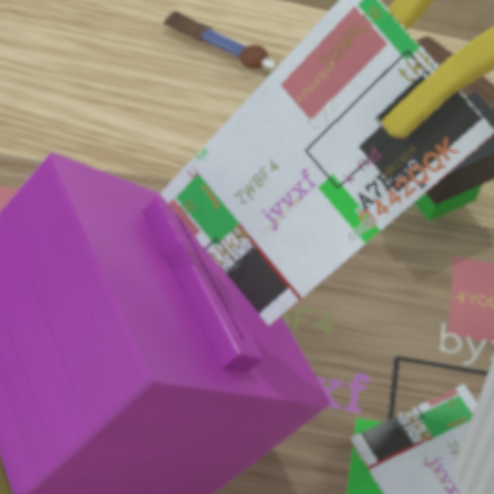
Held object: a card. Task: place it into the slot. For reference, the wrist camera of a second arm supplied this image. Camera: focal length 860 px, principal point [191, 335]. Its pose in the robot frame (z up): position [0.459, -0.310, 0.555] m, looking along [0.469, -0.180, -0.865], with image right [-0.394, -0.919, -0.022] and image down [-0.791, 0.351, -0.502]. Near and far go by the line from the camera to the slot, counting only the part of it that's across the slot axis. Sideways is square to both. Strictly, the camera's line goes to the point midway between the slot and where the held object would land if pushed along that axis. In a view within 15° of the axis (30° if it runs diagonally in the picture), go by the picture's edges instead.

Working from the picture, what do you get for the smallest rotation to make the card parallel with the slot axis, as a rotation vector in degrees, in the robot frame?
[4, 1, 1]
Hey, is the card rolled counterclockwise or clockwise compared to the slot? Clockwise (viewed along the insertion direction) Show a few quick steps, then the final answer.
Across its tip, its midline runs from [163, 197] to [266, 322]
Matched to the slot, that would run from [184, 198] to [247, 325]
So it's rolled about 25° counterclockwise
Final answer: Counterclockwise
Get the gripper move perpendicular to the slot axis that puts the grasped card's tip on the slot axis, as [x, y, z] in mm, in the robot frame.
[1.7, -4.3, -4.7]
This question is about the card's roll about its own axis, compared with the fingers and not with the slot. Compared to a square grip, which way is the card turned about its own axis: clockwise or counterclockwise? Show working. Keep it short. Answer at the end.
Across its tip, its midline runs from [163, 197] to [266, 322]
Square in the fingers, that would run from [179, 197] to [252, 325]
So it's rolled about 20° counterclockwise
Final answer: Counterclockwise
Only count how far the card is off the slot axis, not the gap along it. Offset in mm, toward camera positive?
6.2 mm
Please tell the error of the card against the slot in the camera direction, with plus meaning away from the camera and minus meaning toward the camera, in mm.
-6.2 mm
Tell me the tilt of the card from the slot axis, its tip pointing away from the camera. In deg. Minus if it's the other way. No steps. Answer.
+4
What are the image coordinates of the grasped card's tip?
[214, 259]
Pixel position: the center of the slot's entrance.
[208, 274]
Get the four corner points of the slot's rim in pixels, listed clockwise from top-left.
[175, 214], [178, 215], [244, 338], [241, 338]
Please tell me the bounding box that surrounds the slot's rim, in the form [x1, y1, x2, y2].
[175, 214, 244, 338]
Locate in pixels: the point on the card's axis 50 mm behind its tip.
[328, 149]
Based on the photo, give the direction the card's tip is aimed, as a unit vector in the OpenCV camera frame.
[-0.63, 0.58, 0.52]
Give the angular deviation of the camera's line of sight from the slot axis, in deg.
67°
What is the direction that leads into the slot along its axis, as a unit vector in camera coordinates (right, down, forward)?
[-0.66, 0.60, 0.45]
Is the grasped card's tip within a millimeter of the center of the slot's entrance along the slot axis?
No
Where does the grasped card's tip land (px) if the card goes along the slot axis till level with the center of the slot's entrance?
[198, 274]
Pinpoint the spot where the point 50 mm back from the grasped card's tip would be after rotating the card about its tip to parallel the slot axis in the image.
[332, 147]
